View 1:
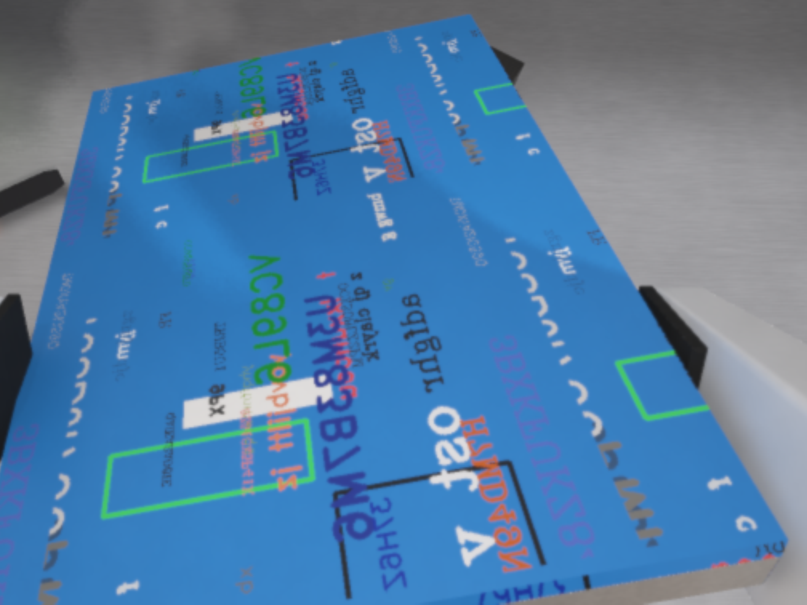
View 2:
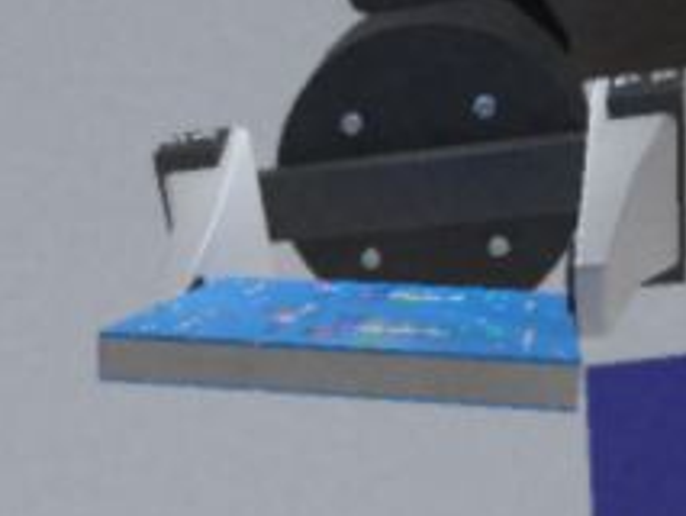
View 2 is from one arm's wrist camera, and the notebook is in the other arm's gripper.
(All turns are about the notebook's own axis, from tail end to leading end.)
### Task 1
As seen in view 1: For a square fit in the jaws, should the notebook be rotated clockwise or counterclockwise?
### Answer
clockwise
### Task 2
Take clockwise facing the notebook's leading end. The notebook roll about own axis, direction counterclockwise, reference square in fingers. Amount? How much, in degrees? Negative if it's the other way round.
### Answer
-8
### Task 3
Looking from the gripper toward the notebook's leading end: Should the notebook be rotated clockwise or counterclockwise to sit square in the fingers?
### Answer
clockwise
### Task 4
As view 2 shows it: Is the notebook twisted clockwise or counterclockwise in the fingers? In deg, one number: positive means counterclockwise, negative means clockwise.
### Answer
-8
